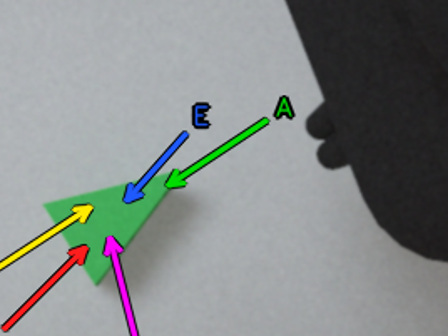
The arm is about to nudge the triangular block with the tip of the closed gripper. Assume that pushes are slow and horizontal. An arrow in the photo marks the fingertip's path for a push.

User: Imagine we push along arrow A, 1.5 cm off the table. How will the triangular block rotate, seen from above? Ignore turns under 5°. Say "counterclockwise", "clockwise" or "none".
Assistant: none

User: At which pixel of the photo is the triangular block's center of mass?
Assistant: [107, 224]

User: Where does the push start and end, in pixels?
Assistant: From [265, 120] to [168, 184]
